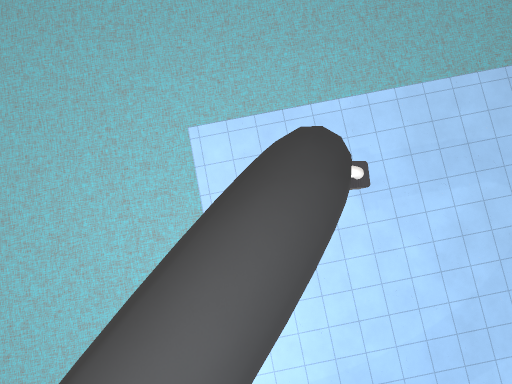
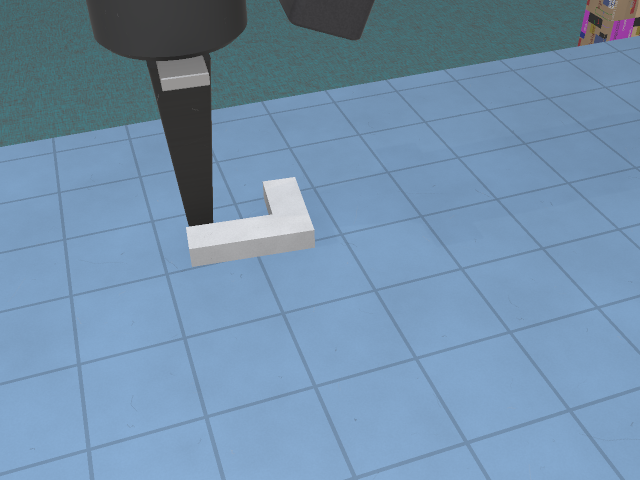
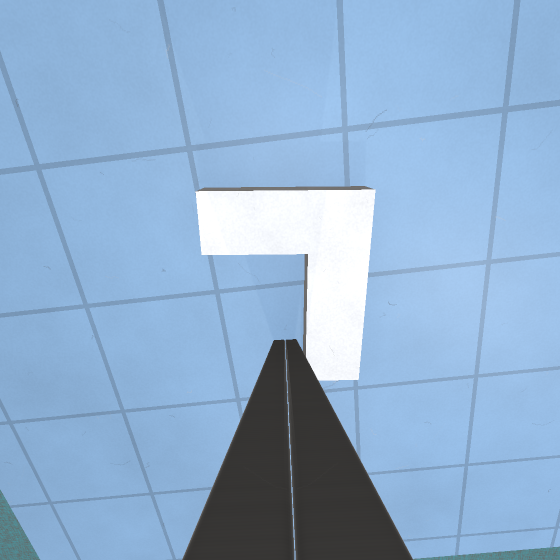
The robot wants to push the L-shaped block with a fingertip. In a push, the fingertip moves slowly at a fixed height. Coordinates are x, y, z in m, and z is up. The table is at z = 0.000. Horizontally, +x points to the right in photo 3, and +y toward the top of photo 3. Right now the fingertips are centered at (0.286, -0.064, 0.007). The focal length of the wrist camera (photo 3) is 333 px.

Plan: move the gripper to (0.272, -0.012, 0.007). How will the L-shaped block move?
It slides, and turns clockwise by about 15° (seen from above).
